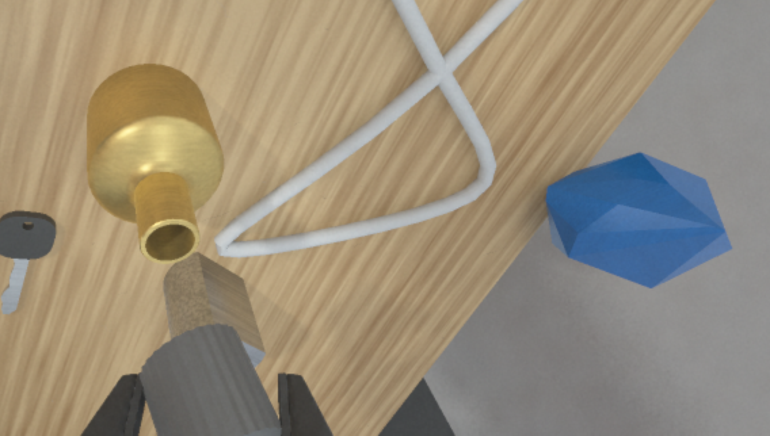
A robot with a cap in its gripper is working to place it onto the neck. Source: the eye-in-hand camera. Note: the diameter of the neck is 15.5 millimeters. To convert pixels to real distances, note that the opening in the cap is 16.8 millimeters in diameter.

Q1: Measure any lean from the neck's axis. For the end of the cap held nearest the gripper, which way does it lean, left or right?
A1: right
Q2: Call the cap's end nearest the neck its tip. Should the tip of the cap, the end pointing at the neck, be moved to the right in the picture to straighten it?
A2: Yes
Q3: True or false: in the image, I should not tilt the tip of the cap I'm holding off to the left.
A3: True
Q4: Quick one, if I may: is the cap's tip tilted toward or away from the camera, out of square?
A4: Toward
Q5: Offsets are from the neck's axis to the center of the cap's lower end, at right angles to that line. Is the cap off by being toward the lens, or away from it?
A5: Away from the lens, 4 mm.
